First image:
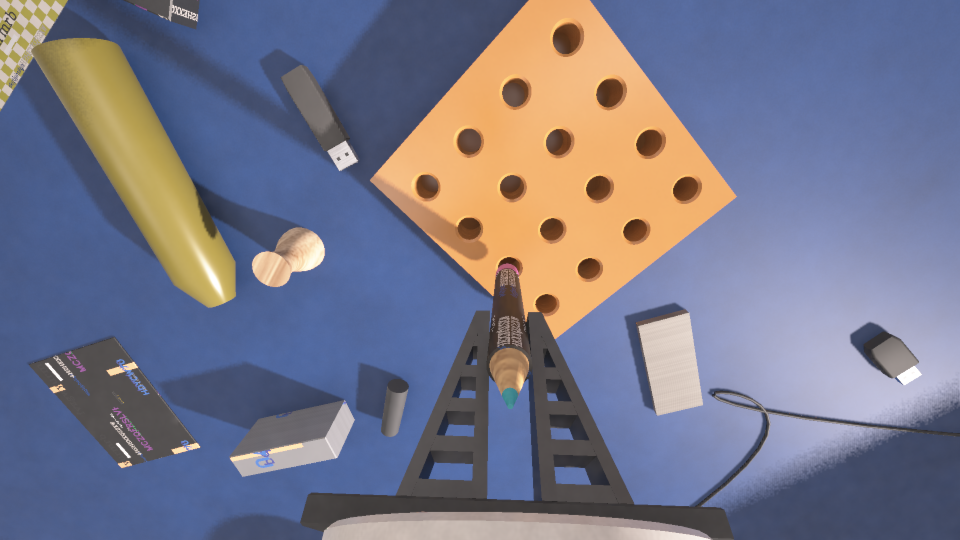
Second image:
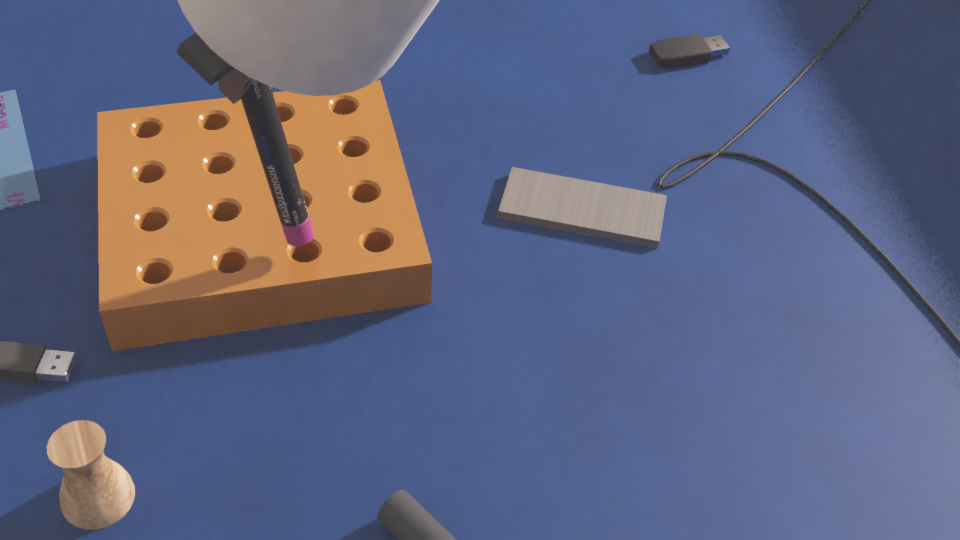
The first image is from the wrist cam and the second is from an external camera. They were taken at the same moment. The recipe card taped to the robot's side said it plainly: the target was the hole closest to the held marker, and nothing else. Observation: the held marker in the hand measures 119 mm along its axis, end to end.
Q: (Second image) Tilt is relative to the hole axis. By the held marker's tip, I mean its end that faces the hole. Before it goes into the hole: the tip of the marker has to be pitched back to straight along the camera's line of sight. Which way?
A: Away from the lens
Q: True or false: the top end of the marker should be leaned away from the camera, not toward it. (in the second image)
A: False
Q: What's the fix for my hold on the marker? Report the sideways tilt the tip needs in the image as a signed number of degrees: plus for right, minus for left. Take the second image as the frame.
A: -8°
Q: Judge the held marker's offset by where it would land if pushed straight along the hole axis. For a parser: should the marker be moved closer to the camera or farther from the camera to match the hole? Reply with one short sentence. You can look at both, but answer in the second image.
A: It should be moved farther from the camera.
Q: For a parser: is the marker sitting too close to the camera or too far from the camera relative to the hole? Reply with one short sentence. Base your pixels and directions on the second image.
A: It is too close to the camera.
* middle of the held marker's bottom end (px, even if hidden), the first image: [507, 274]
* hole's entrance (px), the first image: [509, 268]
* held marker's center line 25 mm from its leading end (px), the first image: [507, 286]
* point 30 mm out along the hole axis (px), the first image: [512, 291]
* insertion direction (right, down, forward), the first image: [0.02, -0.36, 0.93]
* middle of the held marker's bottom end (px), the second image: [300, 238]
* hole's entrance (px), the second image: [304, 249]
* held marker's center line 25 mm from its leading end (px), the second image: [286, 192]
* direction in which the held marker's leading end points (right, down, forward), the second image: [0.11, 0.70, 0.70]
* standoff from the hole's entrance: 8 mm
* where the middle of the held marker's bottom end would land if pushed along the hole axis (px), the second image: [302, 252]
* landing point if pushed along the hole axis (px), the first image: [506, 268]
